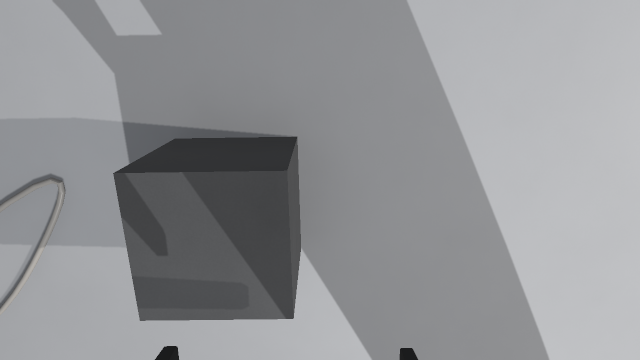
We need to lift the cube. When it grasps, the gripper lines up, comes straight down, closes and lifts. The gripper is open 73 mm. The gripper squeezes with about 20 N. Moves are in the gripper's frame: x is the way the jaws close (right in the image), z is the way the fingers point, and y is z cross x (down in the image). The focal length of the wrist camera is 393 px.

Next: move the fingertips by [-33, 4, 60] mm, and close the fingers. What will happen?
It's held firmly, and lifts cleanly.

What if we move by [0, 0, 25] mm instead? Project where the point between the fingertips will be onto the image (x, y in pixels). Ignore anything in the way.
[294, 312]

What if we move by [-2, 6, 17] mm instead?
[288, 338]

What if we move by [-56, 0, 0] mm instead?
[118, 357]
